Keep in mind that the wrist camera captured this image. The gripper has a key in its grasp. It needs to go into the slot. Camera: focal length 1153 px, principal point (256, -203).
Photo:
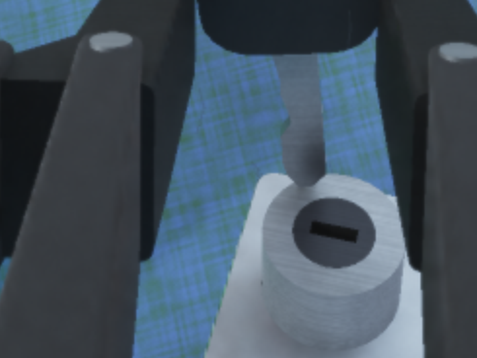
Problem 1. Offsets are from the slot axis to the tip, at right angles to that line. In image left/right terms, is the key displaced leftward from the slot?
Yes

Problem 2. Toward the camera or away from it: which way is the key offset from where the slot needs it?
Away

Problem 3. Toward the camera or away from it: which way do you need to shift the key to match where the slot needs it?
Toward

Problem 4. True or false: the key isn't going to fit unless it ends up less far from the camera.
True

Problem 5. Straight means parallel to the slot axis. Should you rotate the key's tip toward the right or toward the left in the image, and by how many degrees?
Toward the left, 5°

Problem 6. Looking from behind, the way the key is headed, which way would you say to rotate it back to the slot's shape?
Clockwise.
